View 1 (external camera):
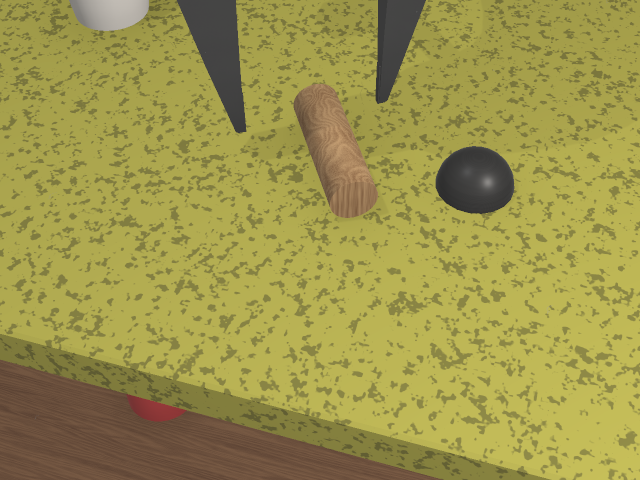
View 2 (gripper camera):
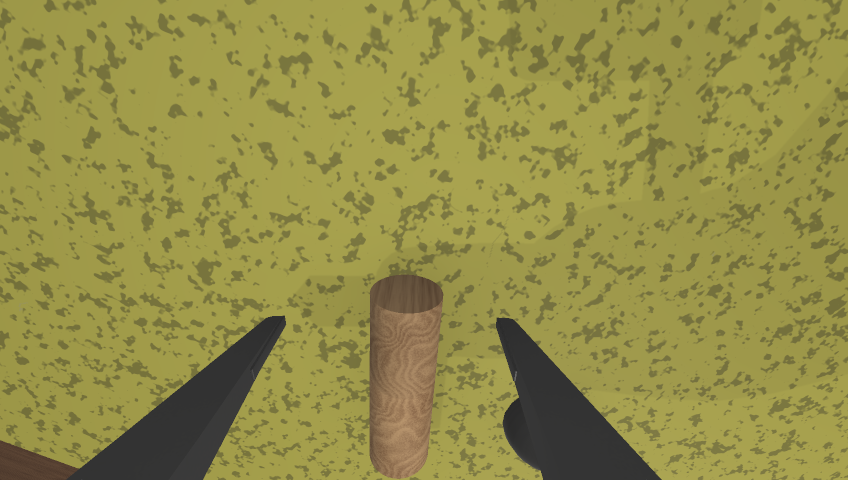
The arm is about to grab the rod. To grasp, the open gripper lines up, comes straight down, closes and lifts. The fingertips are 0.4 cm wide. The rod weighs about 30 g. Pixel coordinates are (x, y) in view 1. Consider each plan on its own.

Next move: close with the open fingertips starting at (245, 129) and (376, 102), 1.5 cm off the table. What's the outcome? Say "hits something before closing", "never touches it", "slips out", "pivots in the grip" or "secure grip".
secure grip

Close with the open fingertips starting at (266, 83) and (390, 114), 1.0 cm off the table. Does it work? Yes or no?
No

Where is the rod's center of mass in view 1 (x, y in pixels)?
(333, 148)

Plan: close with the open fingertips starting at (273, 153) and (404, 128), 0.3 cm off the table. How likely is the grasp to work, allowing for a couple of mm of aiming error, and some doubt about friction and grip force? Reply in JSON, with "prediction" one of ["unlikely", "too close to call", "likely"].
{"prediction": "likely"}

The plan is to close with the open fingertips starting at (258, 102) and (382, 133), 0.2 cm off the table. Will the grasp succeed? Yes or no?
No

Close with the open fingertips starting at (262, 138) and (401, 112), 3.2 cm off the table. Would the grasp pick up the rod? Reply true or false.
false

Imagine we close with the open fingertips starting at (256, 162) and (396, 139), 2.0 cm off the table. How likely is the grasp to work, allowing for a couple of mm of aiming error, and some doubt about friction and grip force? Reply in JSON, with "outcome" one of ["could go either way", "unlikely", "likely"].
{"outcome": "could go either way"}
